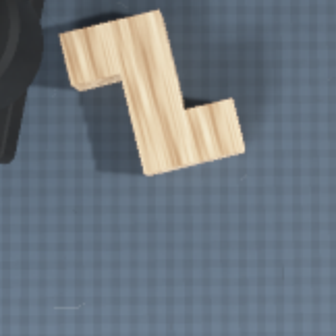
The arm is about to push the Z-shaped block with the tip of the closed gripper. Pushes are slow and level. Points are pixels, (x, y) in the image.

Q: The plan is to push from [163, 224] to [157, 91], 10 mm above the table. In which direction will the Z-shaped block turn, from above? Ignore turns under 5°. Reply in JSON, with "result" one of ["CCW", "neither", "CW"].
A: {"result": "neither"}

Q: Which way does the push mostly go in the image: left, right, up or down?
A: up
